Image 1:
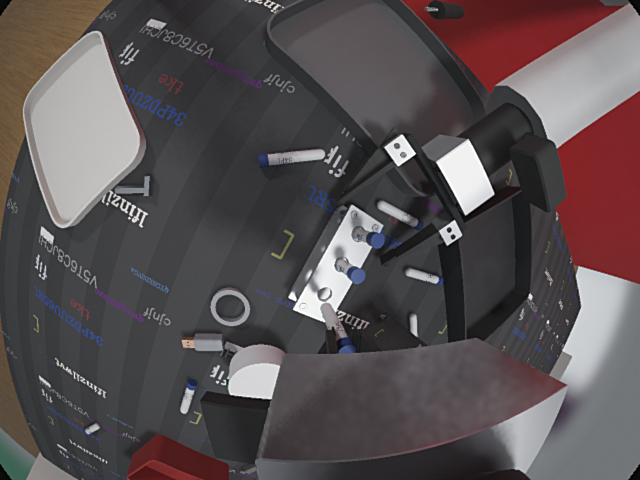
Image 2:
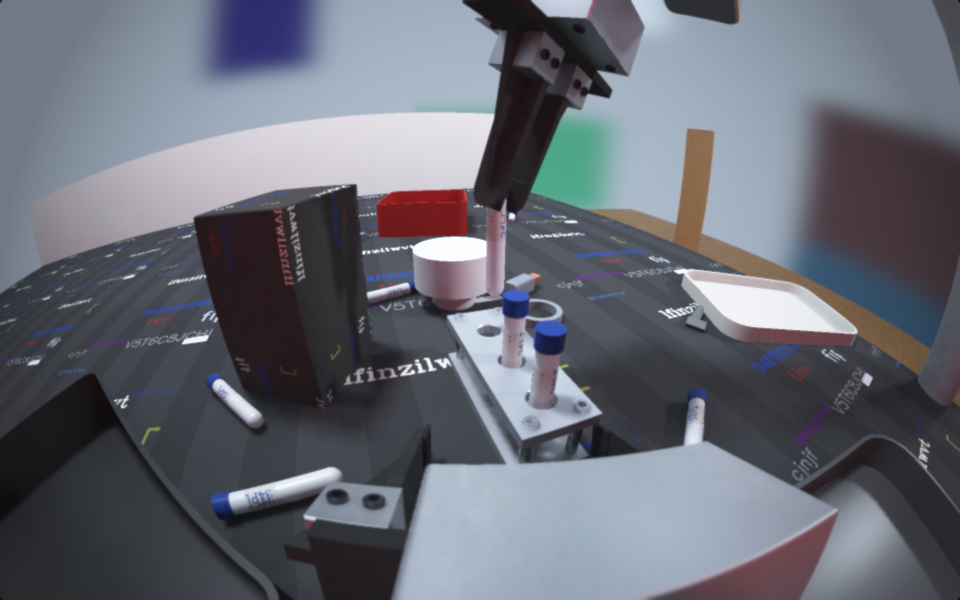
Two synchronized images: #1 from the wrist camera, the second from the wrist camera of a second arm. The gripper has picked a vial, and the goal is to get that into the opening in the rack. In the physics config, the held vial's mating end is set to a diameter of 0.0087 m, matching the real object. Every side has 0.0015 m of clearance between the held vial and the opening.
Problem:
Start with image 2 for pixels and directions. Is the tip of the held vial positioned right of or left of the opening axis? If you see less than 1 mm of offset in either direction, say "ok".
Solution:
right
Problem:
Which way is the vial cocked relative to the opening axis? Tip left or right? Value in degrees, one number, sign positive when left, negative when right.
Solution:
0
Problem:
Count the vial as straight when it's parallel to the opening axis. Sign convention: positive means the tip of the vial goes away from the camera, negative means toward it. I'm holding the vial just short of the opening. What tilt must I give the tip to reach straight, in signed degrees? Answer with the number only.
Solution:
6
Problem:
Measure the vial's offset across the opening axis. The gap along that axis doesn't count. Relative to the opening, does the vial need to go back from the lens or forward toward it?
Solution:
Forward toward the lens, 4.7 mm.
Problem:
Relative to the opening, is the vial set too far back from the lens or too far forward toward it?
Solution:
Too far back from the lens, 4.7 mm.
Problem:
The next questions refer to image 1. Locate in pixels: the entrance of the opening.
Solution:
[324, 294]
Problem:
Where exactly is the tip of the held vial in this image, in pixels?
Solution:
[324, 305]
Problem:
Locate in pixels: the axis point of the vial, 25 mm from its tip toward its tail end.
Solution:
[333, 324]
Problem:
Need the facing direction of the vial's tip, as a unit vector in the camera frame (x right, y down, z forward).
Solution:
[-0.20, -0.23, 0.95]
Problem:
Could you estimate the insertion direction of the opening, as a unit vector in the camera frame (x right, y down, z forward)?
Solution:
[-0.27, -0.16, 0.95]
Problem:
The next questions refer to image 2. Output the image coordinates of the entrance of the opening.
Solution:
[489, 330]
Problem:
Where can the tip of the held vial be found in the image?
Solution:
[494, 295]
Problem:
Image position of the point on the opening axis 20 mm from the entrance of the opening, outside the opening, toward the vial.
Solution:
[490, 292]
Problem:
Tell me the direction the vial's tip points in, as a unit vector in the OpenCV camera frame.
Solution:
[-0.01, 0.94, 0.34]
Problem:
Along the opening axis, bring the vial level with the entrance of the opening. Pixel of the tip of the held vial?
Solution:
[493, 325]
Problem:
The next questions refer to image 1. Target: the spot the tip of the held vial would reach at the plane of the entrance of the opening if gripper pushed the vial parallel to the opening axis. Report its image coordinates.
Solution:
[318, 296]
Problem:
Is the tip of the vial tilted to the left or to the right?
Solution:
The tip is tilted to the right.
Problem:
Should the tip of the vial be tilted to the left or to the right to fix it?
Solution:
The tip should be tilted to the left.
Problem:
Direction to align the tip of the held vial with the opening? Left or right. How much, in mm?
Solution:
5.0 mm right
